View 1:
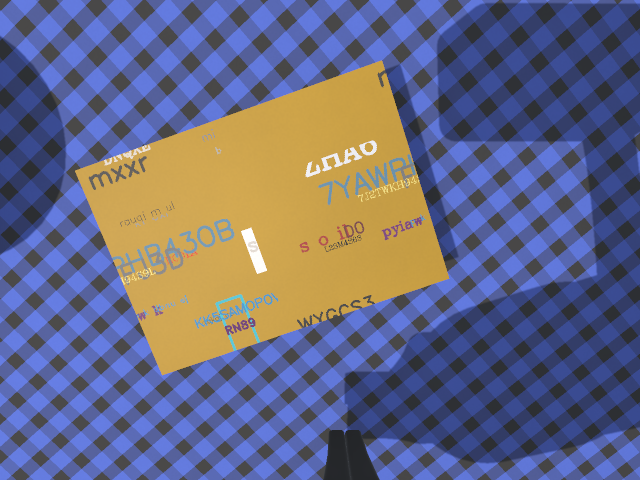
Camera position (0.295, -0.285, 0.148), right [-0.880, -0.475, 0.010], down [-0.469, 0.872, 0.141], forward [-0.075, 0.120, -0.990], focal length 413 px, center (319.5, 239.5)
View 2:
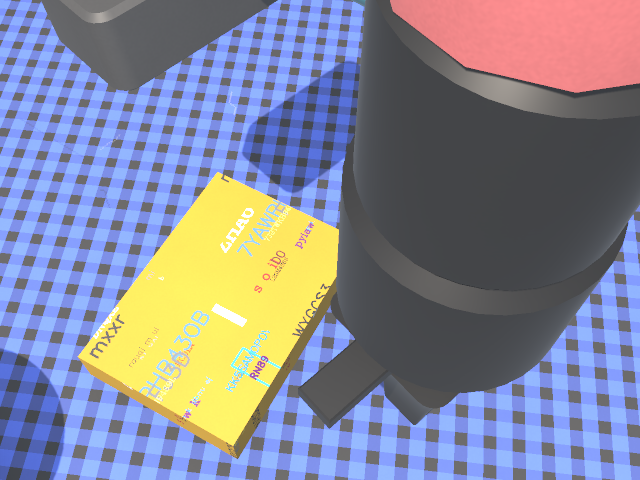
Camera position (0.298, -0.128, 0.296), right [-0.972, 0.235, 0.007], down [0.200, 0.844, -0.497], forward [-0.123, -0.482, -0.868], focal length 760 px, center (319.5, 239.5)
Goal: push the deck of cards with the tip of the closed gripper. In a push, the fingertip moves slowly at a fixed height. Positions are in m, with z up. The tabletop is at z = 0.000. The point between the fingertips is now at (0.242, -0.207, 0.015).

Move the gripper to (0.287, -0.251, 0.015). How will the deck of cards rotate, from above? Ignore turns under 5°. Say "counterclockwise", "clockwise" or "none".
none
